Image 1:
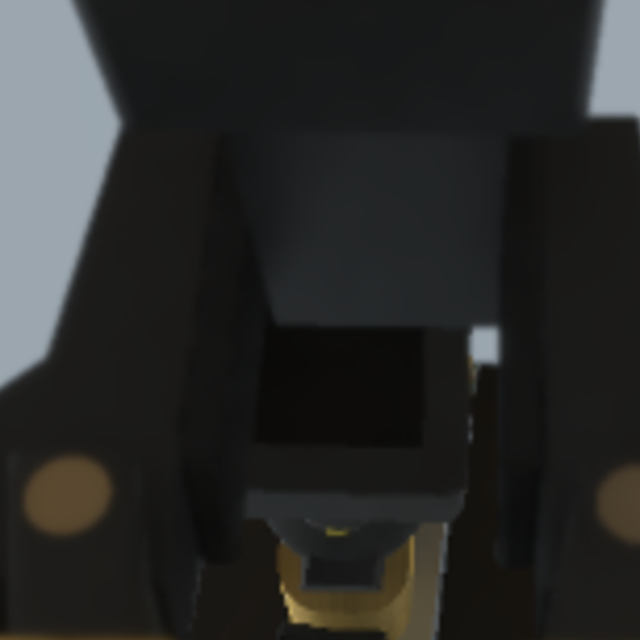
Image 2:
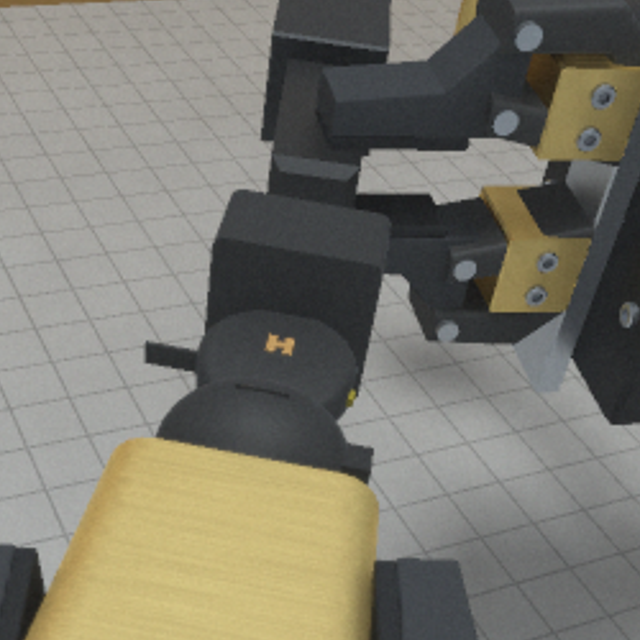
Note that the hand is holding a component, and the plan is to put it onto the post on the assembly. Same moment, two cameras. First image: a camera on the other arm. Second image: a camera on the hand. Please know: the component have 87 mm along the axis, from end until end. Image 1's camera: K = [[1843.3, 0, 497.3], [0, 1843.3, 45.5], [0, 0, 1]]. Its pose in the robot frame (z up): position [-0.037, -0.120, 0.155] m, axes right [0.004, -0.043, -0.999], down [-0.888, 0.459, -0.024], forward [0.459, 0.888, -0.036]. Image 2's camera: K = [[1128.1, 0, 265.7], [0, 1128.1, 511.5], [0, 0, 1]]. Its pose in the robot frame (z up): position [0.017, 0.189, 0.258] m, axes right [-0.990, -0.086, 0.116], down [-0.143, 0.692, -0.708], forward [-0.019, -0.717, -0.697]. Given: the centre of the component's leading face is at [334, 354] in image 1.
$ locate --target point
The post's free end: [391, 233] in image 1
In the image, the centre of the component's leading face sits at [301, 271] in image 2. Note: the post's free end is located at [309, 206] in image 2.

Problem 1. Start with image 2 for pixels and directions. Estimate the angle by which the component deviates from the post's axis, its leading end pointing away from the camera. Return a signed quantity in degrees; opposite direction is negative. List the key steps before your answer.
Leading end at [301, 271]
50 mm back along its center line: [246, 482]
If it were straight, that would be at [274, 497]
The difference has a component of 10.5 px nearer to the camera
At about 5.77 px/mm, that's 10.5 / 5.77 = 1.8 mm
Its tail end leans asin(1.8 / 50) = 2° that way, so its leading end points further from the camera
So: +2
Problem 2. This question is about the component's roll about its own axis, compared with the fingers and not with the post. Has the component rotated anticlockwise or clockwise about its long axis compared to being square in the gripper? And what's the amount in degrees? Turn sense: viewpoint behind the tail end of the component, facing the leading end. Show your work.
Across its leading end, its midline runs from [225, 257] to [378, 285]
Square in the fingers, that would run from [224, 263] to [379, 279]
So it's rolled about 5° clockwise
So: 5° clockwise
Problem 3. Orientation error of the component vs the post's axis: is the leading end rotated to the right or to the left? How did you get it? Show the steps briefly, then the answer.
Leading end at [301, 271]
50 mm back along its center line: [246, 482]
If it were straight, that would be at [274, 497]
The difference has a component of 29.4 px to the left
At about 8.1 px/mm, that's 29.4 / 8.1 = 3.6 mm
Its tail end leans asin(3.6 / 50) = 4° that way, so its leading end points to the right
So: right
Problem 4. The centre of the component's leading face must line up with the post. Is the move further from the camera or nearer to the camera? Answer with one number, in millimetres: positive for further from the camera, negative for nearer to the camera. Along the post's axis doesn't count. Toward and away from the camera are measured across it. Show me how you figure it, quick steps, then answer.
Image 2: leading end at [301, 271], post at [309, 206]
Image 1: leading end at [334, 354], post at [391, 233]
Let g be the gap along the axis, d the offset away from image 2's camera, and s the offset to the right in image 2
s ≈ 0.0 mm
In image 2 it looks 9.8 mm out along the axis: 0.51 g + 0.86 d = 9.8
In image 1 it looks -6.0 mm across the axis (right is positive): 0.99 d - 0.15 s = -6.0
Solving: g = 29.4 mm, d = -6.1 mm
So: +6.1
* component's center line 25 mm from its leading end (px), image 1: [342, 413]
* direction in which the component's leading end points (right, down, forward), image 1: [0.05, -0.39, -0.92]
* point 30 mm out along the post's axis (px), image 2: [297, 304]
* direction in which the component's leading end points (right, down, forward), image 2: [0.16, -0.67, 0.72]
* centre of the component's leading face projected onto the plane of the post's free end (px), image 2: [313, 175]
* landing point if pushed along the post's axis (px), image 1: [309, 229]
